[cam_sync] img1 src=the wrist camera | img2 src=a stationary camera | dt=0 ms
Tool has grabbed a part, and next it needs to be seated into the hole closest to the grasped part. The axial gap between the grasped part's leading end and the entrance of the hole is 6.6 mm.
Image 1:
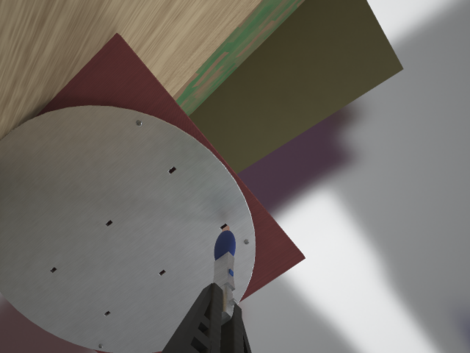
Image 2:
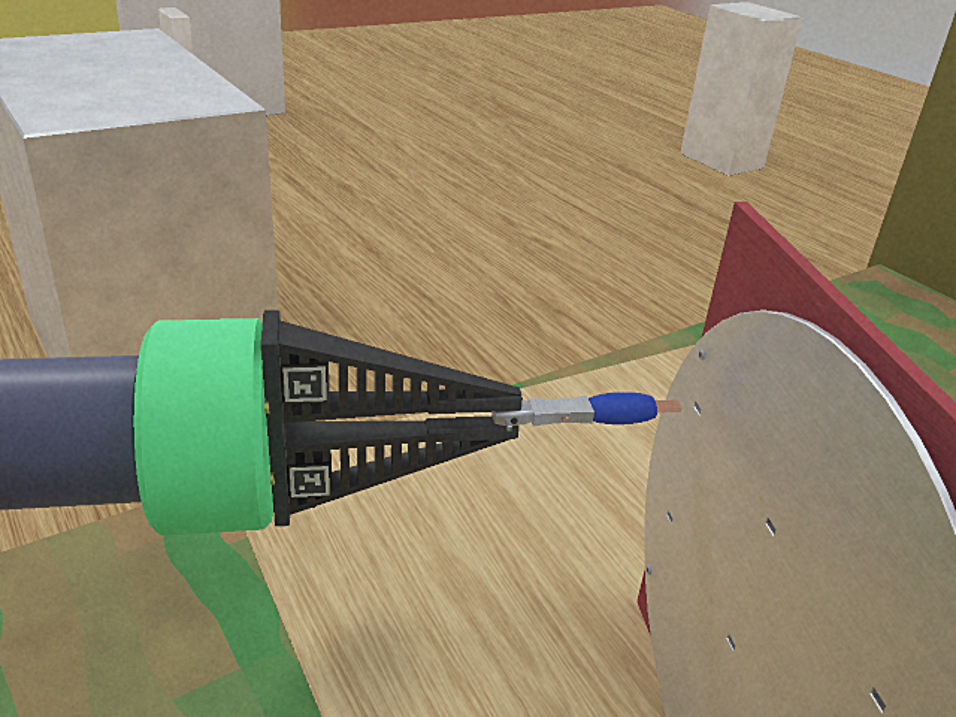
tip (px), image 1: [226, 228]
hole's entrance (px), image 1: [223, 226]
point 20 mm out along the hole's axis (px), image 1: [222, 240]
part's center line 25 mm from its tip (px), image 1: [225, 246]
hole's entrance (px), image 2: [697, 408]
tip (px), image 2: [679, 405]
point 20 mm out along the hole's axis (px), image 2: [651, 410]
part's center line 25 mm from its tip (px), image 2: [622, 408]
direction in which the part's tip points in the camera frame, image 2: [0.98, -0.03, 0.17]
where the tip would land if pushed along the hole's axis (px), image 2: [694, 405]
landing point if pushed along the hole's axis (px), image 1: [226, 224]
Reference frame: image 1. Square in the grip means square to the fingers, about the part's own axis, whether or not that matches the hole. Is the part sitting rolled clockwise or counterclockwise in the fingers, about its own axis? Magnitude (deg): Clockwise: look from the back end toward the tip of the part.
Can't tell exactly from this view: somewhere between 7° clockwise and 31° counterclockwise. I'd look again from closer, or from another side.
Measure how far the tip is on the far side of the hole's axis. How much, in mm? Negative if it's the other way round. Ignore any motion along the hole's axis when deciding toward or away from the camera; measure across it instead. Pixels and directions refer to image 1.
-2.7
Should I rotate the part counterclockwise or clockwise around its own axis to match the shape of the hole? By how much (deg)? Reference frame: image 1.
Hard to tell from this view: somewhere between 26° clockwise and 12° counterclockwise. A closer look or another angle would help.
